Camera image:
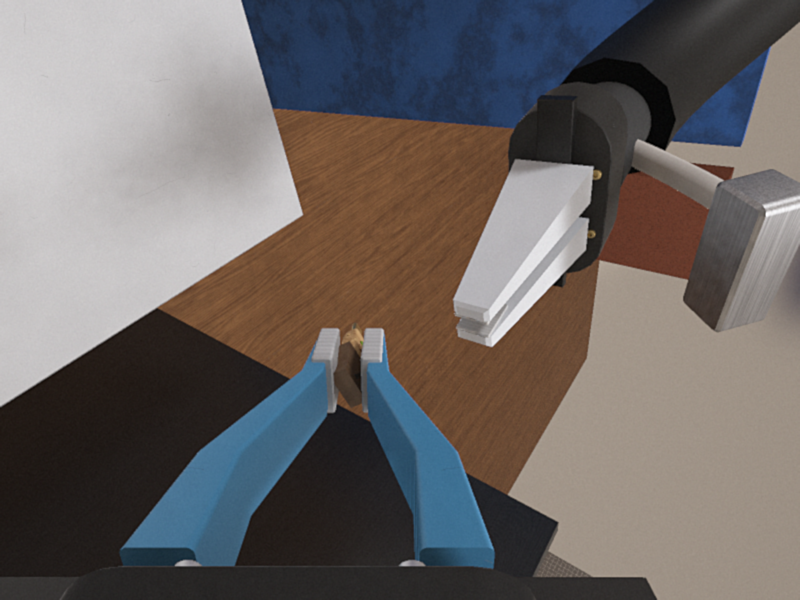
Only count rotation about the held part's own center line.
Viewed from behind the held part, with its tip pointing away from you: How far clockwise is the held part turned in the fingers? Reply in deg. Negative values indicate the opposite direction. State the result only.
-27
